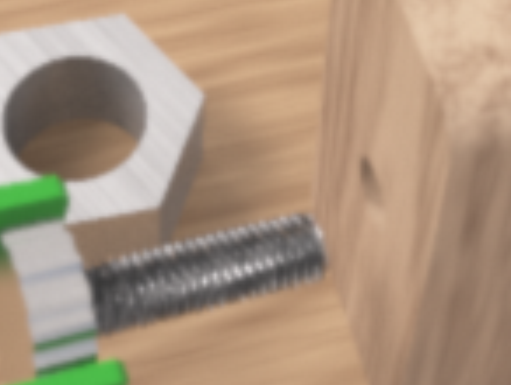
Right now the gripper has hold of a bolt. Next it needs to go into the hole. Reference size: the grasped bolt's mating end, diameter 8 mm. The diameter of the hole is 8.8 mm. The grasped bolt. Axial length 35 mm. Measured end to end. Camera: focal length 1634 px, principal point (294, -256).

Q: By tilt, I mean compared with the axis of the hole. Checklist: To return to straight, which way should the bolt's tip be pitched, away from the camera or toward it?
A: The tip should be pitched 12° toward the camera.
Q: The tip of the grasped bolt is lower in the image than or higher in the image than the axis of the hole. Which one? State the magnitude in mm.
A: lower, 4 mm
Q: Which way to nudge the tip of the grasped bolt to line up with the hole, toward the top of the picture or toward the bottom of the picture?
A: up
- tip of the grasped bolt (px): (314, 246)
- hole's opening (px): (372, 194)
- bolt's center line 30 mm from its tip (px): (58, 311)
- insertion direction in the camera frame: [0.96, -0.17, 0.23]
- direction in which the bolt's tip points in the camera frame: [0.90, -0.10, 0.42]
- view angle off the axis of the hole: 77 deg
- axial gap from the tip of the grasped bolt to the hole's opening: 8 mm
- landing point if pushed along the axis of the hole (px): (379, 229)
